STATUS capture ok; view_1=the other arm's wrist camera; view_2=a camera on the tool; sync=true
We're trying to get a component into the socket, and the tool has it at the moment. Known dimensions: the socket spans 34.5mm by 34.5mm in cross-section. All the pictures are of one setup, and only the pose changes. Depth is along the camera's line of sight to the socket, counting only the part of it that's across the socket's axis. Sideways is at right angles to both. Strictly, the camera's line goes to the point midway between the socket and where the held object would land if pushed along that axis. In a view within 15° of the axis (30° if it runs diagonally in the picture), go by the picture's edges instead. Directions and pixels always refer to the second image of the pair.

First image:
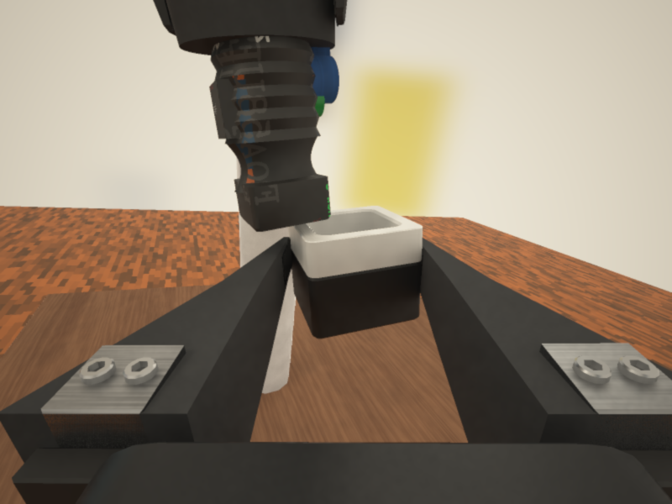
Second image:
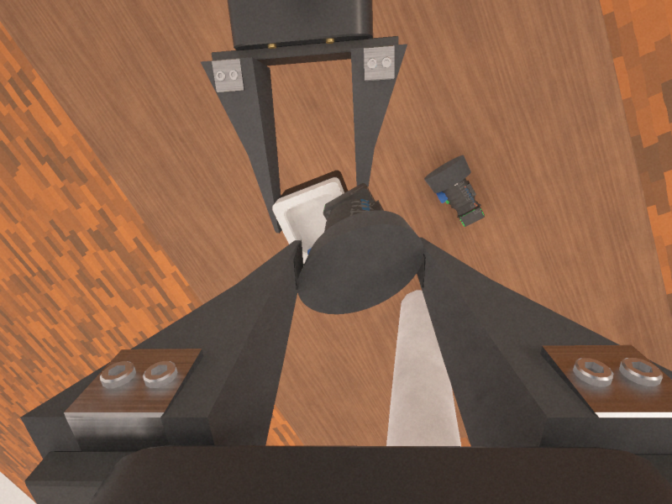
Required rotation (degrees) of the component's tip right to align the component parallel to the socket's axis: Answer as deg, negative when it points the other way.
1

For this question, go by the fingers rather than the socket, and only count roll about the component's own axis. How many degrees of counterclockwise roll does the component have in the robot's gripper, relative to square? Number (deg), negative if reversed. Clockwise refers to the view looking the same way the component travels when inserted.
28

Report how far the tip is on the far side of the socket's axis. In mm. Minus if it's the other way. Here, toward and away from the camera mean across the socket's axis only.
-15.2

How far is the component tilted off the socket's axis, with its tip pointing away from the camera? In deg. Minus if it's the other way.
1

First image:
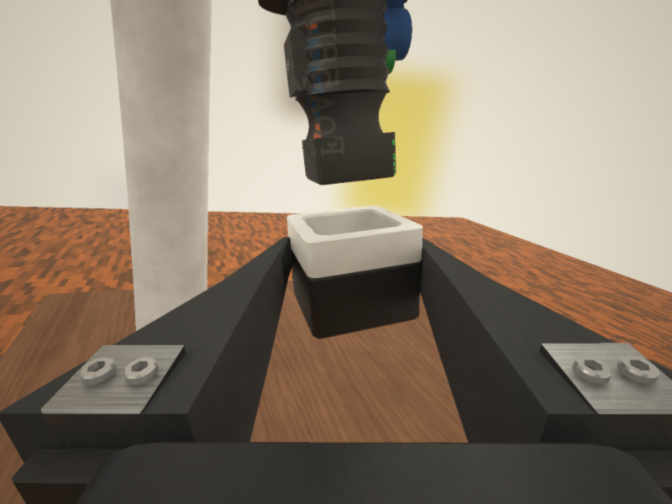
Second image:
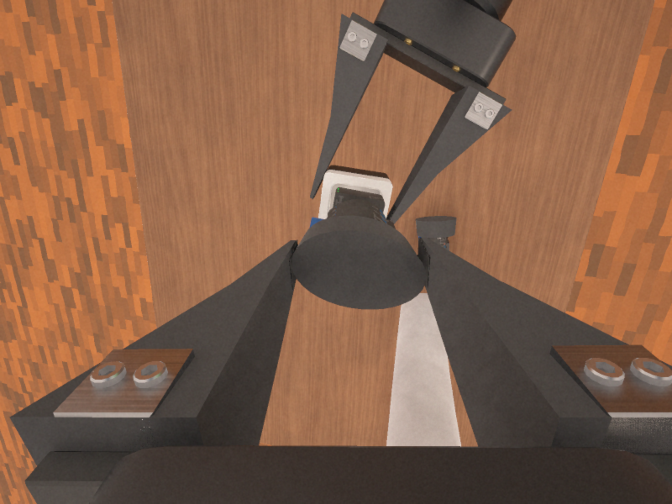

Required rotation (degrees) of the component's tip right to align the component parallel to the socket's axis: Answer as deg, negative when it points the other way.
1

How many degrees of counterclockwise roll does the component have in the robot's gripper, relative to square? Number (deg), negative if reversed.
-12

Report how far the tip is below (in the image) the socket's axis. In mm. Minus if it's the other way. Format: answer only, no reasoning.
-3.7

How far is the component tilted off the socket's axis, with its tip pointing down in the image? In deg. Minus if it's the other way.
-2

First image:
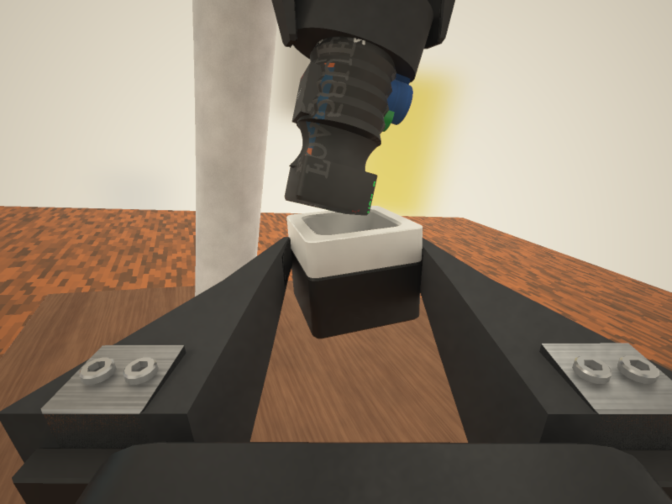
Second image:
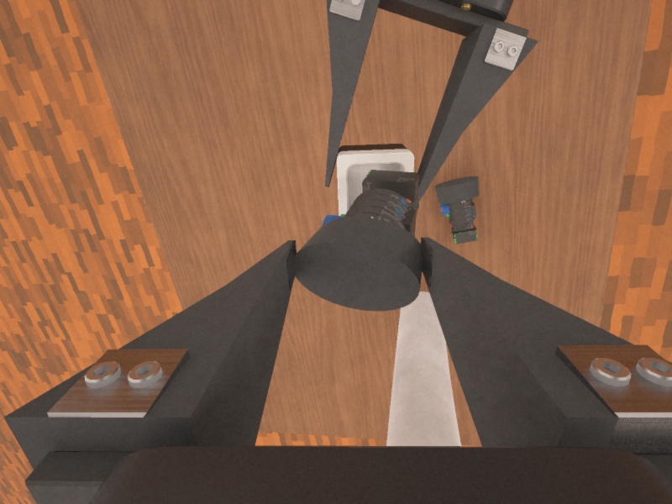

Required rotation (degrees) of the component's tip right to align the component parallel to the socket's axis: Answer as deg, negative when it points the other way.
-21

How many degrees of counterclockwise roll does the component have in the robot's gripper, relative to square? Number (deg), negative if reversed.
2

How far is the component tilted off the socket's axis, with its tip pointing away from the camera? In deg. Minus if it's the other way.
-4

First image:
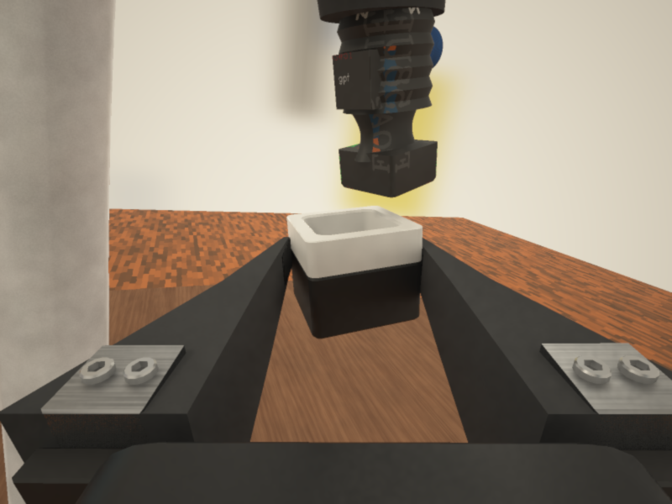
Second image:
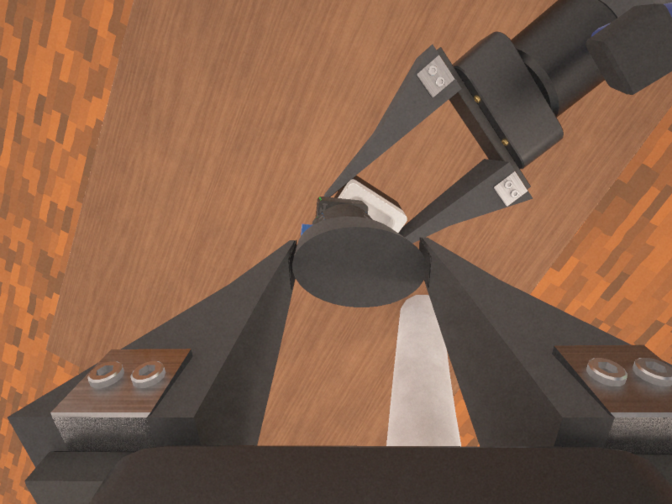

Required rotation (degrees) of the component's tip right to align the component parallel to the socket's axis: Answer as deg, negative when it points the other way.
8

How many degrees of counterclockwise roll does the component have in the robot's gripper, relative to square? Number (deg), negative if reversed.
-9

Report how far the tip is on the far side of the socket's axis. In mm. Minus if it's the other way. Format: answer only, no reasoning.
-10.6

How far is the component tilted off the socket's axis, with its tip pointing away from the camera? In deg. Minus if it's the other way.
3

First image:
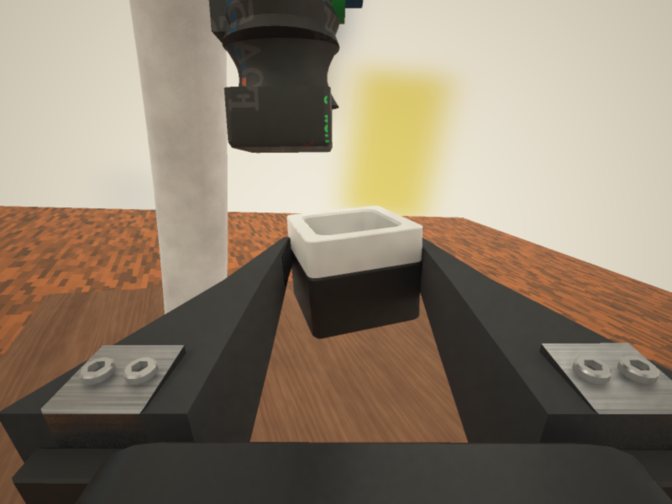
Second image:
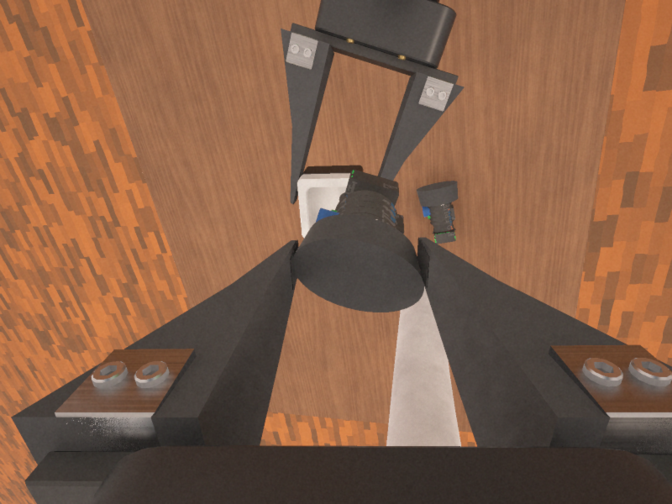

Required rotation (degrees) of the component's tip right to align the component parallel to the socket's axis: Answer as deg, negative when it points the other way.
-3

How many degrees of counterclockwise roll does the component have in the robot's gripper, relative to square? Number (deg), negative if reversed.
-16

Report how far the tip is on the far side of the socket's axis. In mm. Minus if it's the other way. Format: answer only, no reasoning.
-23.8

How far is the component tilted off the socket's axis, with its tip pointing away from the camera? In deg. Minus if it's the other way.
-6

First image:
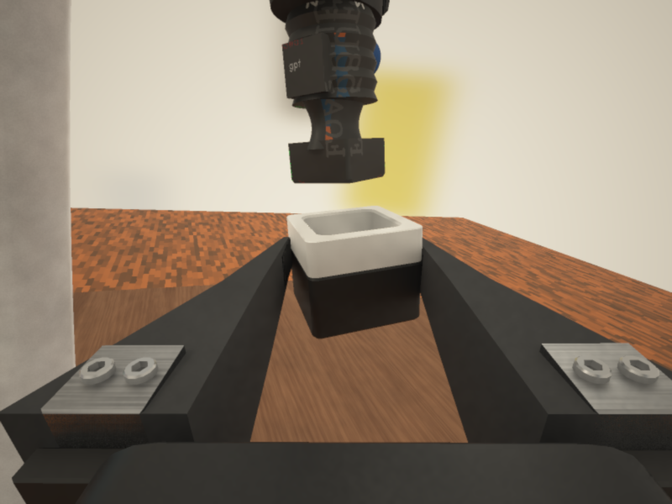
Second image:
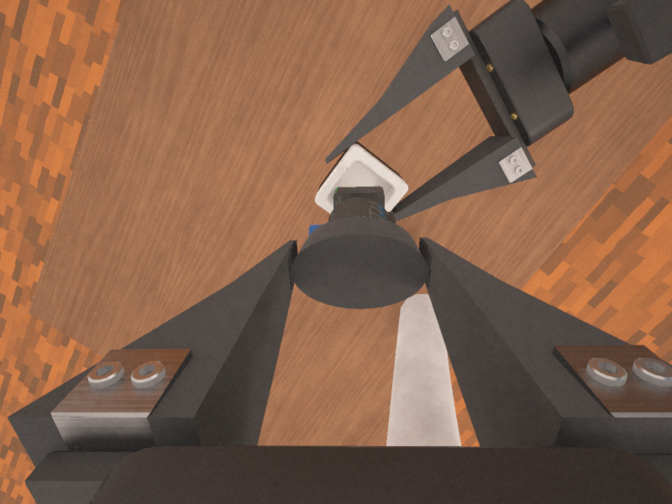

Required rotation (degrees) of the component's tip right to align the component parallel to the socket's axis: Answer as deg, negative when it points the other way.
-2

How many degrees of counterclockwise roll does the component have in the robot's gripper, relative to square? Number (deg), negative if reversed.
0

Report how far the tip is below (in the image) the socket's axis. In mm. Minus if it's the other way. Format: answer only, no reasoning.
5.3

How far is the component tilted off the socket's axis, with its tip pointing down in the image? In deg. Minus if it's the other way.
-2
